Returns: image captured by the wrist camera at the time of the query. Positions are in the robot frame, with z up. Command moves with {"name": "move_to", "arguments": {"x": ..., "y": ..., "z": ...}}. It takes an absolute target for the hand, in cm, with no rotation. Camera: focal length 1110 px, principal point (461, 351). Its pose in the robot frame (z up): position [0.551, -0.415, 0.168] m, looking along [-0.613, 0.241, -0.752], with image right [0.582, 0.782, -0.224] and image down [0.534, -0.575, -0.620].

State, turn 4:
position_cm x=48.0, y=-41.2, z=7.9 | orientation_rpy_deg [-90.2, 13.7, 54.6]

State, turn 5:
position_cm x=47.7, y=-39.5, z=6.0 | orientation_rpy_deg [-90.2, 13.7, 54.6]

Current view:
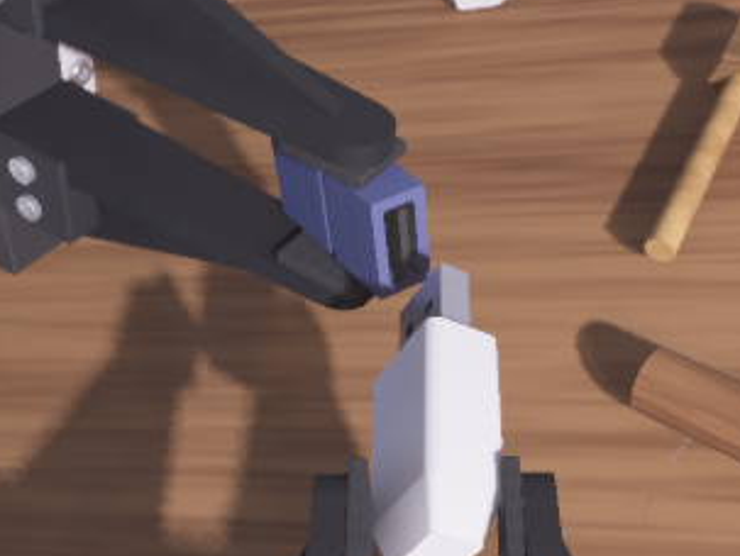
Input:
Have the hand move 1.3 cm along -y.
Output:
{"name": "move_to", "arguments": {"x": 47.7, "y": -40.8, "z": 6.0}}

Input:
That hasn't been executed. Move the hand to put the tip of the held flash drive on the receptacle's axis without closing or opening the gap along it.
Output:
{"name": "move_to", "arguments": {"x": 47.7, "y": -39.4, "z": 6.4}}
